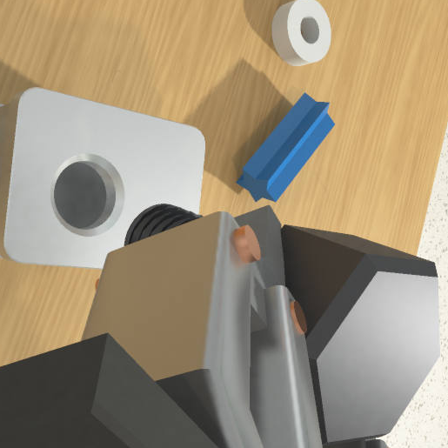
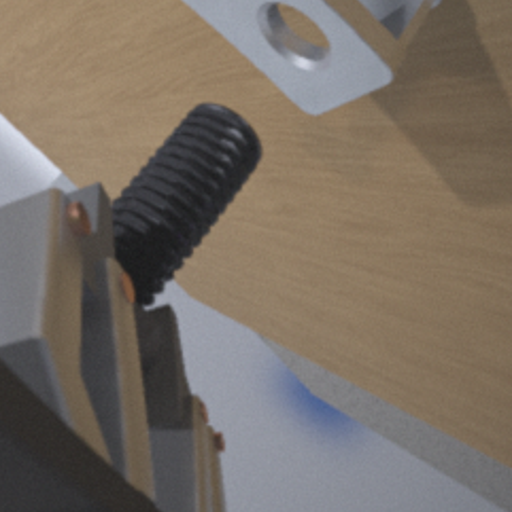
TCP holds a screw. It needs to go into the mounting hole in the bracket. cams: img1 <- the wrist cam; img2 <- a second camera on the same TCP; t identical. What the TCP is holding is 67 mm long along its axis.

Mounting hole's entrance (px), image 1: (89, 195)
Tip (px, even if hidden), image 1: (157, 242)
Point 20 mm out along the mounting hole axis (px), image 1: (123, 193)
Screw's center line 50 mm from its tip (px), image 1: (305, 317)
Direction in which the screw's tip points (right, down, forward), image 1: [-0.56, -0.26, 0.79]
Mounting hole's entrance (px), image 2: (294, 37)
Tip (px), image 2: (226, 134)
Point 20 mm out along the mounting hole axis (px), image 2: (253, 88)
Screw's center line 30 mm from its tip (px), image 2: (150, 230)
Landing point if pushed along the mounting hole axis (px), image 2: (315, 22)
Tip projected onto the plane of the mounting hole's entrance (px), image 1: (83, 236)
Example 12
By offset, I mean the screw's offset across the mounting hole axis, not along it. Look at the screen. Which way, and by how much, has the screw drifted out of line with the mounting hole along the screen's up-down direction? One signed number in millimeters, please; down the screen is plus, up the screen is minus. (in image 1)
+12.1 mm
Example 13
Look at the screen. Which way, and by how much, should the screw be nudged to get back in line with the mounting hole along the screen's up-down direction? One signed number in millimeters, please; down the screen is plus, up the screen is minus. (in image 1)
-12.1 mm
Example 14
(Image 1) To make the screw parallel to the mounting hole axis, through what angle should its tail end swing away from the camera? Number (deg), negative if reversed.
+0.9
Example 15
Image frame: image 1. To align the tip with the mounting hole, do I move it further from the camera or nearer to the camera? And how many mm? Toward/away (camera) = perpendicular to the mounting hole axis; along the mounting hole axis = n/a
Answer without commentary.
Further, 1.6 mm
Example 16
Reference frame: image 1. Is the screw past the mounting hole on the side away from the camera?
No
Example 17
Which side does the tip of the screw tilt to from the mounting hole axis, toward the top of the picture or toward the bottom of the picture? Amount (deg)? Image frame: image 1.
Up, 13.1 deg
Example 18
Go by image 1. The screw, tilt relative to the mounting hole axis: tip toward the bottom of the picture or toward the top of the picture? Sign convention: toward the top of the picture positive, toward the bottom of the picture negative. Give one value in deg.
+13.1
